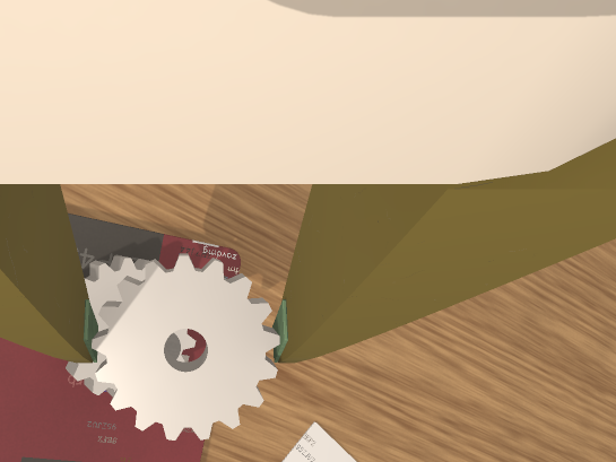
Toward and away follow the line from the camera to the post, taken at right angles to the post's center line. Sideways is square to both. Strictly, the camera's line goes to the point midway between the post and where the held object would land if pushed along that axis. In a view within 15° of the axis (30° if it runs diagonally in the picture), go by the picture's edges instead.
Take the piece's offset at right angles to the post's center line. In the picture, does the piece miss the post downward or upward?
It misses upward in the picture.
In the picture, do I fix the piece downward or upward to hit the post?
Fix it downward in the picture.
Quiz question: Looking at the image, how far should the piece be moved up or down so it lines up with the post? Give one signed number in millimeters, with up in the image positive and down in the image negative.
-3.9 mm
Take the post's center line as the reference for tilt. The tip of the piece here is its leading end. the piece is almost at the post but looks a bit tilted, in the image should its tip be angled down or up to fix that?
its tip should be angled down.
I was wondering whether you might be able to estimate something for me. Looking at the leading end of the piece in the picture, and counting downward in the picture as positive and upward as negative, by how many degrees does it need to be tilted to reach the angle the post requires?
+9°
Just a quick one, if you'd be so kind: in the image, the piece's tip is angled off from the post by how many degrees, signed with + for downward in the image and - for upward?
-9°
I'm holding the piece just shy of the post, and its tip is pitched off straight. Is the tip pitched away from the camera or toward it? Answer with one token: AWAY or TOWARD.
AWAY
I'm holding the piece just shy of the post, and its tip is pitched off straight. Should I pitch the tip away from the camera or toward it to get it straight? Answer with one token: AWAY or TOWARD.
TOWARD
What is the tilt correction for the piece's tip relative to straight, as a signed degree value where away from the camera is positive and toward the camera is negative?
-19°
